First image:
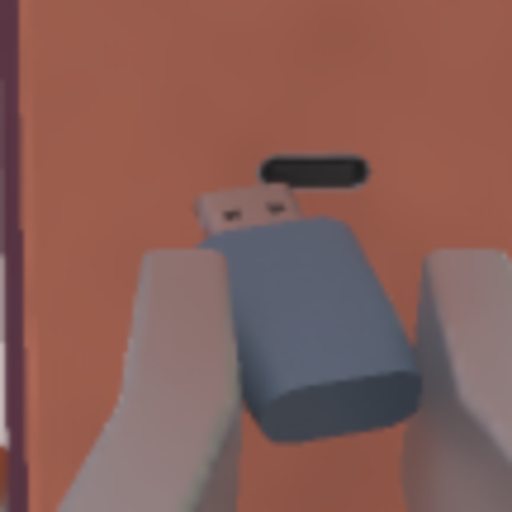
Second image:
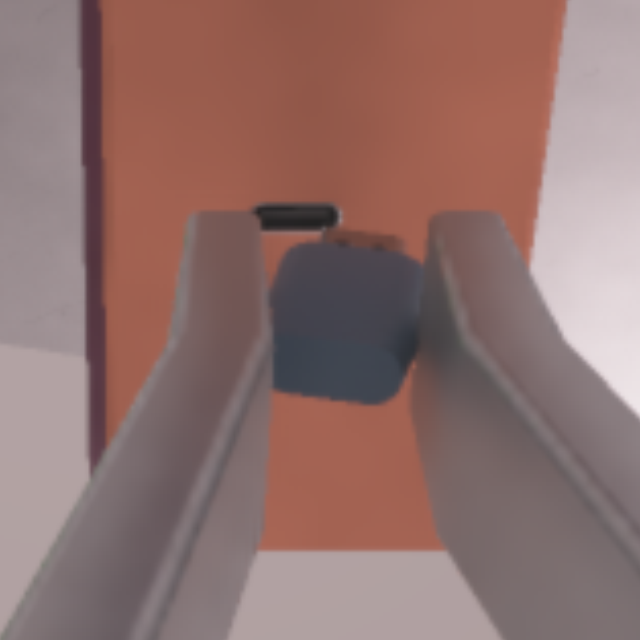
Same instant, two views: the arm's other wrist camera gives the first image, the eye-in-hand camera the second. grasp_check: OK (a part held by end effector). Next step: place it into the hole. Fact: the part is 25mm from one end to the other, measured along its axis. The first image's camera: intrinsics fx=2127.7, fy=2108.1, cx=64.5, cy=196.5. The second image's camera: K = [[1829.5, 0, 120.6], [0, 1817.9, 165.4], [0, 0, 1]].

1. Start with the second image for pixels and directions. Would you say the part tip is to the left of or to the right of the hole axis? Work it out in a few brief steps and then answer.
Leading end at (363, 242), hole at (294, 217)
Gap along the axis ≈ 4.2 mm
Pushed straight in, it lands at (358, 218)
Its miss has a component of 62.9 px to the right
Scale that way ≈ 10.22 px/mm
Offset = 62.9 / 10.22 = 6.2 mm
So: right
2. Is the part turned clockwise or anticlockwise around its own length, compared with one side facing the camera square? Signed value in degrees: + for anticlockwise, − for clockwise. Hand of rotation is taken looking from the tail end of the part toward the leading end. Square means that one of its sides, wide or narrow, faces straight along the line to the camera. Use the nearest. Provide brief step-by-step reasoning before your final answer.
Across its leading end, its midline runs from (321, 237) to (406, 247)
Square to the camera, that would run from (322, 230) to (404, 253)
So it's rolled about 10° anticlockwise
So: 10
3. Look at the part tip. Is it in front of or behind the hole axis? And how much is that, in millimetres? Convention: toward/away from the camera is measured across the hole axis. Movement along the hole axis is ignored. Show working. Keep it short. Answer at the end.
The second image: leading end at (363, 242), hole at (294, 217)
The first image: leading end at (240, 197), hole at (313, 172)
Let g be the gap along the axis, d the offset away from the second image's camera, and s the offset to the right in the second image
s ≈ 6.2 mm
In the second image it looks 3.3 mm out along the axis: 0.56 g + 0.83 d - 0.03 s = 3.3
In the first image it looks 1.0 mm out along the axis: 0.53 g - 0.85 d - 0.02 s = 1.0
Solving: g = 4.3 mm, d = 1.3 mm
So: 1.3 mm behind
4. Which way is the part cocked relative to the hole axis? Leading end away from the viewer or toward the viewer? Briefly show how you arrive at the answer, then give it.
Leading end at (363, 242)
20 mm back along its center line: (335, 343)
If it were straight, that would be at (389, 371)
The difference has a component of 31.2 px toward the viewer
At about 8.96 px/mm, that's 31.2 / 8.96 = 3.5 mm
Its tail end leans asin(3.5 / 20) = 10° that way, so its leading end points away from the viewer
So: away
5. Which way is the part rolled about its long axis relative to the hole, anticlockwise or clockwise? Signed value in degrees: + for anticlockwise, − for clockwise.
0
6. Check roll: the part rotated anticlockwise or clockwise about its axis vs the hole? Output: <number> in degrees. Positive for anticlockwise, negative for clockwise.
0
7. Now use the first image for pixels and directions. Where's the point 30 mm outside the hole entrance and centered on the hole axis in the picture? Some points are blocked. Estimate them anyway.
(355, 393)
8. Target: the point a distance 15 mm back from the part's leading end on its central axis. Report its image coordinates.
(300, 320)
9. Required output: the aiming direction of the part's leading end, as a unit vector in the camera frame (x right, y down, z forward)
[-0.24, -0.62, 0.74]
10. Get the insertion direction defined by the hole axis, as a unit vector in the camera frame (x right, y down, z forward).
[0.00, -0.53, 0.85]
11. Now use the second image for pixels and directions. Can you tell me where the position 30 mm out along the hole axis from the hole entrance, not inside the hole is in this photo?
(323, 414)
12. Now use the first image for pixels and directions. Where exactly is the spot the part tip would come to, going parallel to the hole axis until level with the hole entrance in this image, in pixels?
(237, 171)
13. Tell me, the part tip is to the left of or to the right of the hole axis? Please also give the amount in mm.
6.2 mm left
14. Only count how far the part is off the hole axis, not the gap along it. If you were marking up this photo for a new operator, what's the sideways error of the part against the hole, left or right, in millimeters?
Left, 6.2 mm
